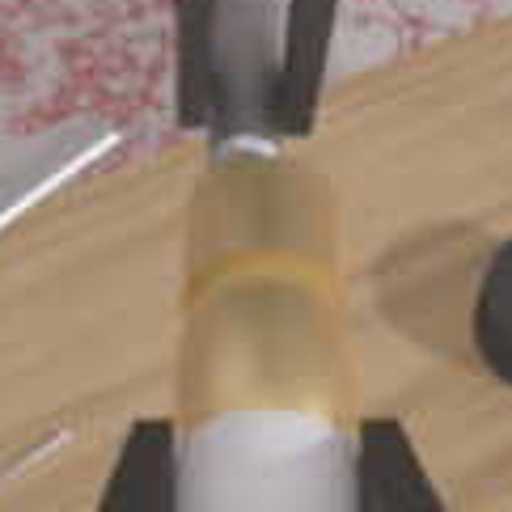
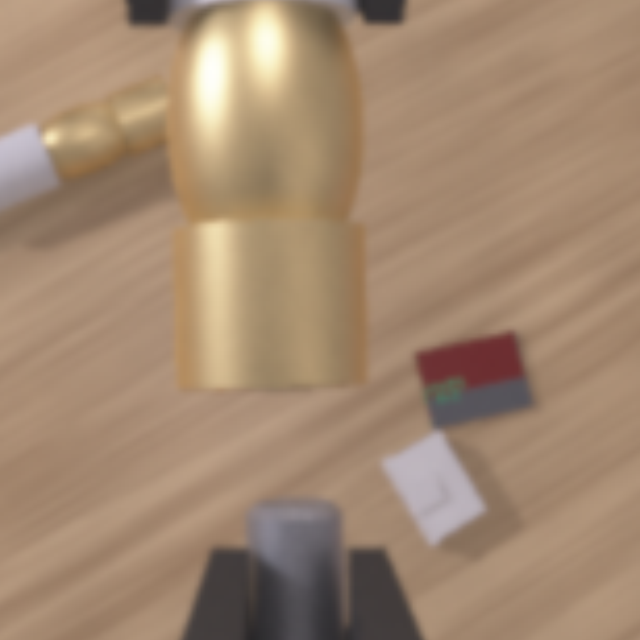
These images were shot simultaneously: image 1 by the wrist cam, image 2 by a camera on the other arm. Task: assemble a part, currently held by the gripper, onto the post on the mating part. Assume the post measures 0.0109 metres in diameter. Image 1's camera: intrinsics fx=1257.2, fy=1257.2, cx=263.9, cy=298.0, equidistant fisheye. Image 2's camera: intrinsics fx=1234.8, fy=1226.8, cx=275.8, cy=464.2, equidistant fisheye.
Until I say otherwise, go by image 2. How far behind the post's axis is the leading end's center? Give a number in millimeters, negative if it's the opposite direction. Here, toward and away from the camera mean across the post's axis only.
-5
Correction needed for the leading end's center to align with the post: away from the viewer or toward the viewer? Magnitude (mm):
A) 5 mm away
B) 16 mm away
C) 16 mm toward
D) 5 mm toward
A
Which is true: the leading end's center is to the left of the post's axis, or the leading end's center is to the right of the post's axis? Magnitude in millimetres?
left, 2 mm
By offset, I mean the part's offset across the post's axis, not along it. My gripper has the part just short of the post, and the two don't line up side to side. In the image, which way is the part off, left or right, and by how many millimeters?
Left, 2 mm
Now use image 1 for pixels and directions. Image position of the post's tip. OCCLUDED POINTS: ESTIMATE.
[244, 170]
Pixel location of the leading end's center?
[262, 211]
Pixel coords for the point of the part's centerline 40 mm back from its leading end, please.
[266, 465]
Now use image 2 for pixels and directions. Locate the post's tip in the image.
[293, 502]
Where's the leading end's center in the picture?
[272, 386]
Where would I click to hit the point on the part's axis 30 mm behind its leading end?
[265, 107]
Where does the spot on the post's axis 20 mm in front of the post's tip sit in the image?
[289, 323]
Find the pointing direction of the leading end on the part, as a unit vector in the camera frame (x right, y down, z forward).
[0.03, 0.99, 0.11]
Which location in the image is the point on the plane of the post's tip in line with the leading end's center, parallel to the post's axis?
[275, 509]
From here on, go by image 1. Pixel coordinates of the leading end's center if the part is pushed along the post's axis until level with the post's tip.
[261, 144]
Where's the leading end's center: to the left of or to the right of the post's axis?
right
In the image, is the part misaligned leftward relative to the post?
No
